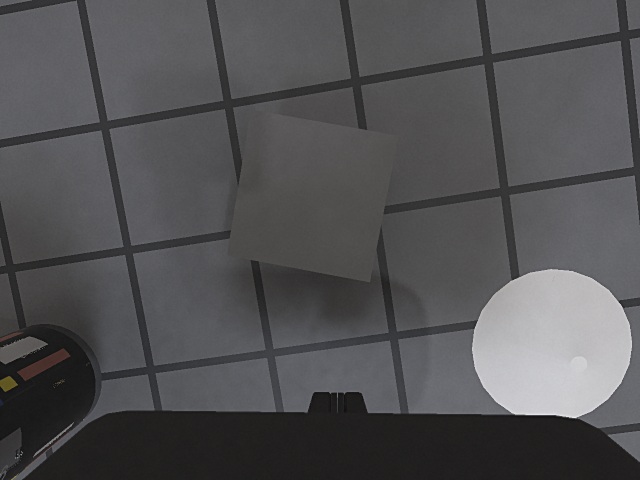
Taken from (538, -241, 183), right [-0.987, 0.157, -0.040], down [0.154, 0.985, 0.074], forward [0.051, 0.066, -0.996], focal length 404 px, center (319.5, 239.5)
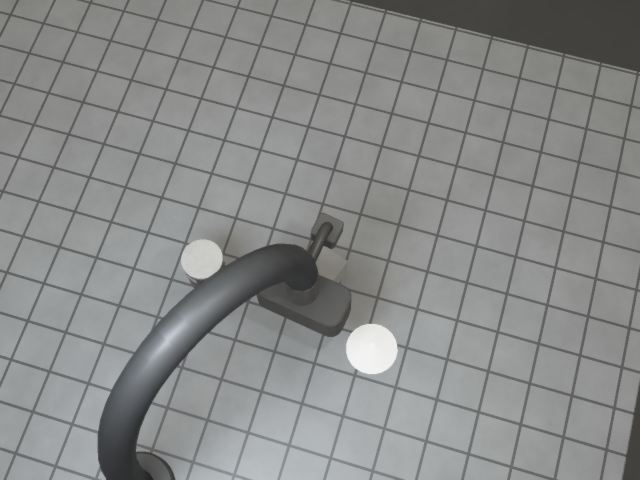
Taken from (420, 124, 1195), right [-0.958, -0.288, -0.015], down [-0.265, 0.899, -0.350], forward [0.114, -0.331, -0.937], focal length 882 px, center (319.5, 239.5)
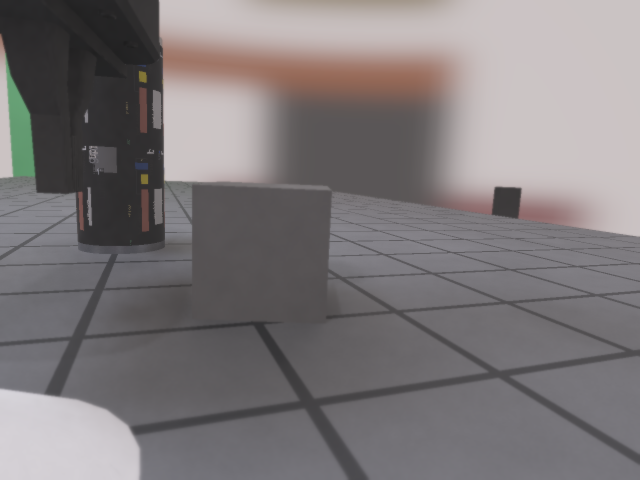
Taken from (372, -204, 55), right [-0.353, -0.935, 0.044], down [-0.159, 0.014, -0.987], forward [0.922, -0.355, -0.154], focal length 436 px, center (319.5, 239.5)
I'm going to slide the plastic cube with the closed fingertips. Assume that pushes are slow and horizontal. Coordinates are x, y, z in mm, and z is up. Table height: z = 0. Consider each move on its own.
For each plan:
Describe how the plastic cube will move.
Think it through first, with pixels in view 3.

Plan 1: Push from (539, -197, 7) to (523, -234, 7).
Center of mass: (267, 244)
Path: (136, 296) to (246, 302)
Looking along the push, its line passes 25 mm right of the center of mass.
Pushing on the right turns it counterclockwise.
Answer: It slides, and turns counterclockwise by about 25° (seen from above).

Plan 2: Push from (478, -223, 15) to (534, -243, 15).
Center of mass: (267, 244)
Path: (238, 326) to (263, 273)
The line of the push goes through the center of mass.
That leaves almost no lever to turn it.
Answer: It slides along with almost no turn.
